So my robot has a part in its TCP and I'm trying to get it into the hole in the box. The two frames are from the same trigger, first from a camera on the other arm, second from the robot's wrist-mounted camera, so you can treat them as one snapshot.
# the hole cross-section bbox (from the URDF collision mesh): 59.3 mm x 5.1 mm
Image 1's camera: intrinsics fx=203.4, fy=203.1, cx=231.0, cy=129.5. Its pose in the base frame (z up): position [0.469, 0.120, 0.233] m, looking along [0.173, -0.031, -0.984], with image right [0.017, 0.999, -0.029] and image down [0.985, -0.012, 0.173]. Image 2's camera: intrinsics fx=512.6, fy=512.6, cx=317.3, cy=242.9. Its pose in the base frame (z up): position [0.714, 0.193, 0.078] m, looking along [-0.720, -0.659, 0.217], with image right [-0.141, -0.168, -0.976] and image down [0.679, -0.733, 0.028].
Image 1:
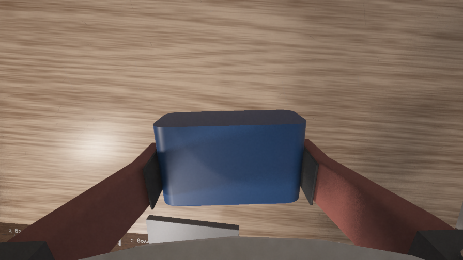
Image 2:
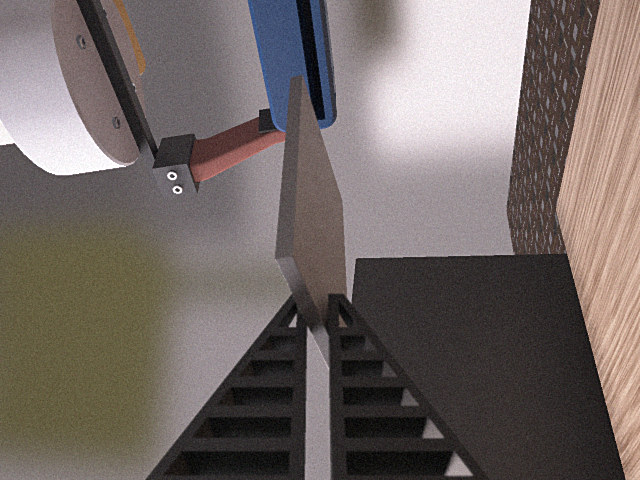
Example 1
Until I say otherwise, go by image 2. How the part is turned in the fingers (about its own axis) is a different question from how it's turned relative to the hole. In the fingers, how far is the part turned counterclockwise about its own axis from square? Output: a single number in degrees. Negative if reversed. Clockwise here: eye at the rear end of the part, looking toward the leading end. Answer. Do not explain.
16

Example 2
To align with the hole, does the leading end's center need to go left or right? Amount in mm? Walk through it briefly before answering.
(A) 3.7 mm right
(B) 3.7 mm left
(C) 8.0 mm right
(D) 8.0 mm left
Leading end at (319, 144), hole at (310, 51)
Gap along the axis ≈ 26.8 mm
Pushed straight in, it lands at (318, 111)
Its miss has a component of 9.2 px right
Scale that way ≈ 2.46 px/mm
Offset = 9.2 / 2.46 = 3.7 mm
Final answer: B

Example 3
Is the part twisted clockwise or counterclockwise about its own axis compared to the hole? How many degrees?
8° counterclockwise

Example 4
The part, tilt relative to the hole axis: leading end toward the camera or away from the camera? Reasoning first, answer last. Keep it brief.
Leading end at (319, 144)
50 mm back along its center line: (318, 234)
If it were straight, that would be at (319, 229)
The difference has a component of 5.4 px away from the camera
At about 2.43 px/mm, that's 5.4 / 2.43 = 2.2 mm
Its rear end leans asin(2.2 / 50) = 3° that way, so its leading end points toward the camera
Final answer: Toward

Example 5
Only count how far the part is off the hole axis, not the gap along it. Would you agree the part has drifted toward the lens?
No
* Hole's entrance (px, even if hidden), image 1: (232, 183)
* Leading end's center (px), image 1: (192, 222)
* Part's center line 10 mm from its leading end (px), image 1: (192, 234)
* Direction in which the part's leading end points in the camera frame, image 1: [0.02, -0.95, -0.30]
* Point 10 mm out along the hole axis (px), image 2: (309, 62)
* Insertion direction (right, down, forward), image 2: [0.00, -0.67, 0.74]
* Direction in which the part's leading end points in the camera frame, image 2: [0.00, -0.70, 0.71]
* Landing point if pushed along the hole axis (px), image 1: (188, 184)

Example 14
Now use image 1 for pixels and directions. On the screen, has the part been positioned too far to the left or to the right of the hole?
It has been positioned too far to the left.

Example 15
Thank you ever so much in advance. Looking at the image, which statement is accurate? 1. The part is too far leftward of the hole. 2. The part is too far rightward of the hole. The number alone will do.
1
